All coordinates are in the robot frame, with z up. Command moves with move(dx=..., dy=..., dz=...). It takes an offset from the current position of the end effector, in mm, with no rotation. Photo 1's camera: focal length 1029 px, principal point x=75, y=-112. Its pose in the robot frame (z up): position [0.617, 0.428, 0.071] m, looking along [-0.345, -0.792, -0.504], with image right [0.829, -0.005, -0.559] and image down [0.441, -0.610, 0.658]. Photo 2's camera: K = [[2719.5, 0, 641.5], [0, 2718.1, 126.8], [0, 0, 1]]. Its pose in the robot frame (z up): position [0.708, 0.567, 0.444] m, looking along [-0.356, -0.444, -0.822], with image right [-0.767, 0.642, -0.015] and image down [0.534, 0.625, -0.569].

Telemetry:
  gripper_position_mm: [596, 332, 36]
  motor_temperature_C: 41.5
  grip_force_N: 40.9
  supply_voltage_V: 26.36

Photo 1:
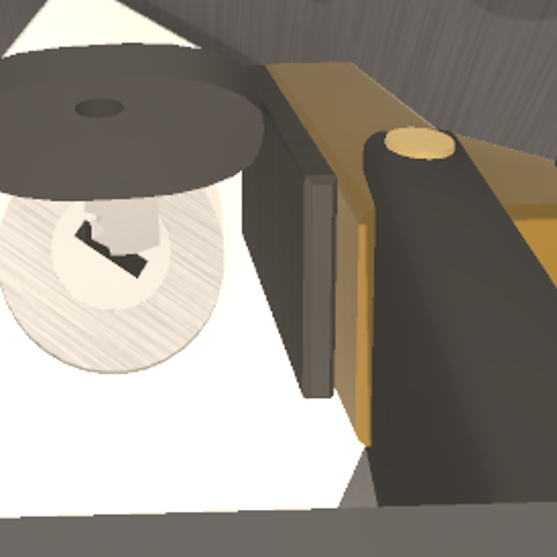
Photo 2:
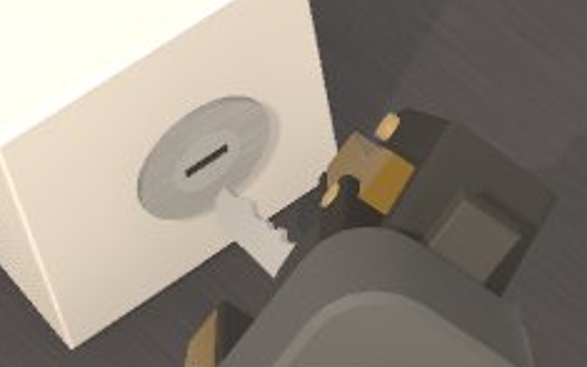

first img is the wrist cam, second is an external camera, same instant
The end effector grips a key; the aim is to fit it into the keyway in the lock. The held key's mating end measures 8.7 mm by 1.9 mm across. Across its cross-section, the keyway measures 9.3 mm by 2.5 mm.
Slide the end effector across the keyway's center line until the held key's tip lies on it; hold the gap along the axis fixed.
move(dx=-2, dy=0, dz=-2)
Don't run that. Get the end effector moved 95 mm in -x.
move(dx=-95, dy=0, dz=0)
